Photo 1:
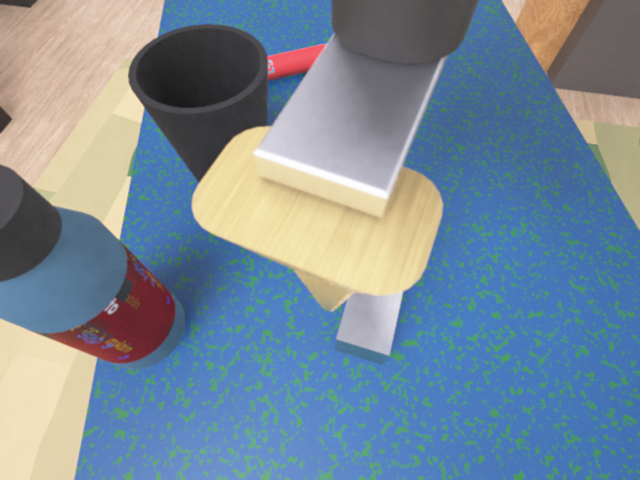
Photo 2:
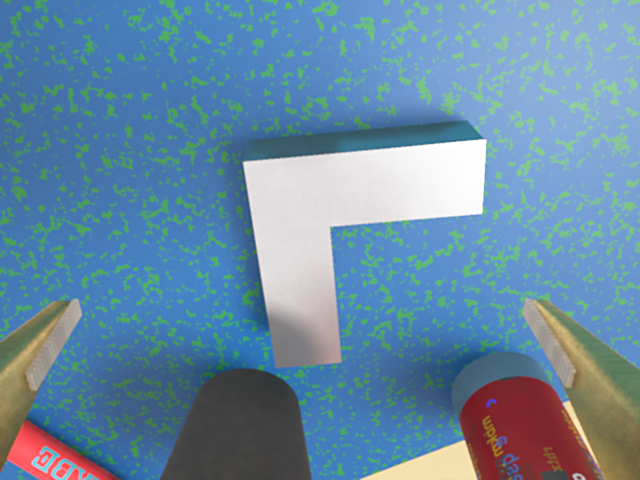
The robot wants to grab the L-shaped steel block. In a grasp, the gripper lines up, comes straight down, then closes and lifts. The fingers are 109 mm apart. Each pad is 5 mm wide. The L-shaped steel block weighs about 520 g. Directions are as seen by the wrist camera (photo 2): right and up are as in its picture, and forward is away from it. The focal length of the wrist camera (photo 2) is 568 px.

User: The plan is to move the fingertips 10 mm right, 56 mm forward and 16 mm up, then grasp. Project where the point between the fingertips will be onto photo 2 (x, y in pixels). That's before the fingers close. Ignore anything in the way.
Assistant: (336, 241)

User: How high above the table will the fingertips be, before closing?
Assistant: 12 mm

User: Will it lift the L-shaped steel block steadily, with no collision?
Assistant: Yes
